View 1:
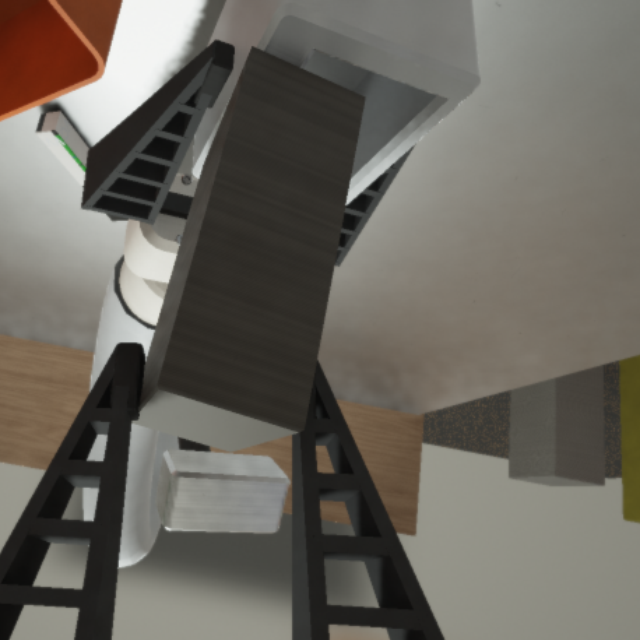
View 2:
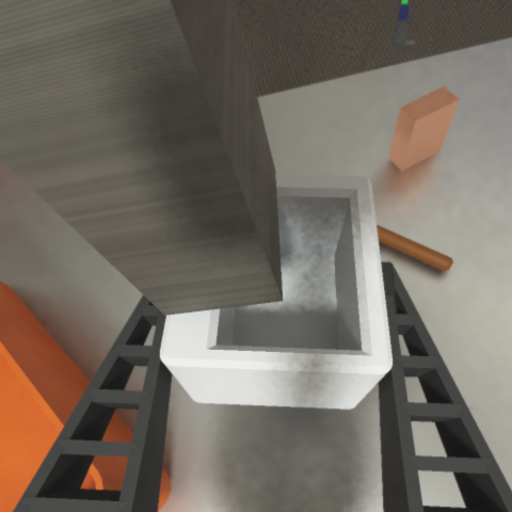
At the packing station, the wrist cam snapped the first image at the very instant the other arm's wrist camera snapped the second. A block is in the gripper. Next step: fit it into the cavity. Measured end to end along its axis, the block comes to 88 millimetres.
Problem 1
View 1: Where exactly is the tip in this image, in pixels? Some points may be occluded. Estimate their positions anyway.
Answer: (274, 133)

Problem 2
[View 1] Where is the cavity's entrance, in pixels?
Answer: (323, 145)

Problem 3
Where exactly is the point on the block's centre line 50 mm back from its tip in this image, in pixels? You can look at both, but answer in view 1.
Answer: (236, 286)

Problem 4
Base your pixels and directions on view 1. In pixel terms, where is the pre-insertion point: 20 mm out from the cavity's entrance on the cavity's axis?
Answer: (323, 203)

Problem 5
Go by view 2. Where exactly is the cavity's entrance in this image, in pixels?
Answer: (290, 259)

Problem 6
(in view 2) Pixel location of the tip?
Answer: (225, 238)

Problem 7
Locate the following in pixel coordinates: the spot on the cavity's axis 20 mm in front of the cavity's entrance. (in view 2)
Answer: (294, 213)

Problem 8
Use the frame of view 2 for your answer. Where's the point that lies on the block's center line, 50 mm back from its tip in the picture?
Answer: (135, 61)

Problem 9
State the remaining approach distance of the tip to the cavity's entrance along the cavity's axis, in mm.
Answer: 4.5 mm

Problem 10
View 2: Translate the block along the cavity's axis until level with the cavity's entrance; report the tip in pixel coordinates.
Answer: (226, 247)

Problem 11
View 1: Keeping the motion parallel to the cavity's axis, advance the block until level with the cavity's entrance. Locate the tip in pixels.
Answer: (274, 120)

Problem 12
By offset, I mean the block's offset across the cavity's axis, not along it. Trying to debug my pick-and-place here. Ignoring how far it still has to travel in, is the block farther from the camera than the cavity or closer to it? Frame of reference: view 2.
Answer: Farther

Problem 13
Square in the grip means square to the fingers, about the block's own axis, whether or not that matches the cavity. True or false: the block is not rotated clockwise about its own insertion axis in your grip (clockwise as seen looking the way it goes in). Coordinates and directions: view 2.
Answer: False

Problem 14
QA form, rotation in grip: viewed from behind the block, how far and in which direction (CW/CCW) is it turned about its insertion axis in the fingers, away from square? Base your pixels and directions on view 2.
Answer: 16° CW

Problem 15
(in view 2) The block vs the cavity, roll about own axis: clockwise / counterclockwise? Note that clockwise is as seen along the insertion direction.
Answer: counterclockwise

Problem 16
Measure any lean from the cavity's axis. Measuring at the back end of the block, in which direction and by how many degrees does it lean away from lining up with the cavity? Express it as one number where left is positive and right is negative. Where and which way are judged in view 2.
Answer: +11°

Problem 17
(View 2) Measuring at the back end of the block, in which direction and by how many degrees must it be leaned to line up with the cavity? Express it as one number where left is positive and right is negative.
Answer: -11°

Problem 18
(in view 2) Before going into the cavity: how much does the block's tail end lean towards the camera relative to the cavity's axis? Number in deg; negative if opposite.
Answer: -1

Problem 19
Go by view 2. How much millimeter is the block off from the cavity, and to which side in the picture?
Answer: 18.0 mm to the left

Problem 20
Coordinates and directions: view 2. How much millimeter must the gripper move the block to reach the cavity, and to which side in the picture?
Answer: 18.0 mm to the right

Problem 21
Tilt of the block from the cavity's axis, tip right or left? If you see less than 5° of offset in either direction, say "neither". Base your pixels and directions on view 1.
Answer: right

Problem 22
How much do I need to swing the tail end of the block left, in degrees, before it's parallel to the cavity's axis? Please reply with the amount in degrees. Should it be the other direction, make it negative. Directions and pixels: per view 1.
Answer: -10
